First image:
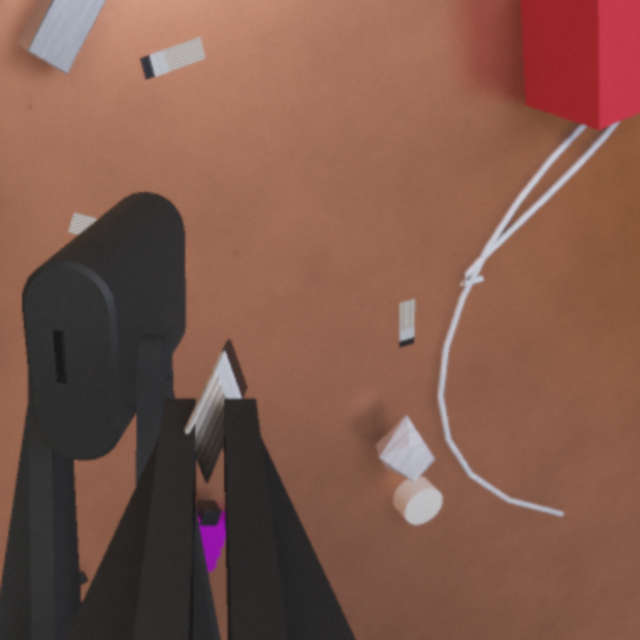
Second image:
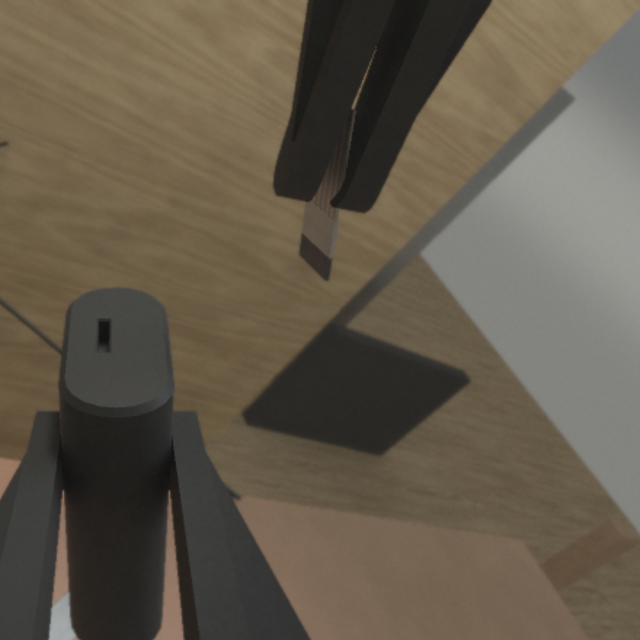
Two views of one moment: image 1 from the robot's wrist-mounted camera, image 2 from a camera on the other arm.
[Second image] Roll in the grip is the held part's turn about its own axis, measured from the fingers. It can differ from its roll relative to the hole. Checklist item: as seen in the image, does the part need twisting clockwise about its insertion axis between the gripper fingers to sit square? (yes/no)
Yes

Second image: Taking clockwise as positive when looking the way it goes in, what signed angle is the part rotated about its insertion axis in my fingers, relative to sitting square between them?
-19°

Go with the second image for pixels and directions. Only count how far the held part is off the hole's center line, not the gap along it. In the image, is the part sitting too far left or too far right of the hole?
Right

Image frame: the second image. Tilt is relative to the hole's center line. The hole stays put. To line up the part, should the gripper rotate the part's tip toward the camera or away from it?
Rotate the tip 5° toward the camera.

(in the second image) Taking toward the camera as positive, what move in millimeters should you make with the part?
9.7 mm

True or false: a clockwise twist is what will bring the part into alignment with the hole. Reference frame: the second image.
True

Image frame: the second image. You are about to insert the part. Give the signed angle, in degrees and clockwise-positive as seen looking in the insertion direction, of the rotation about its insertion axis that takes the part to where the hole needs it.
+18°

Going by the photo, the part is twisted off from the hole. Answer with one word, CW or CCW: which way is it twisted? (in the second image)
CCW
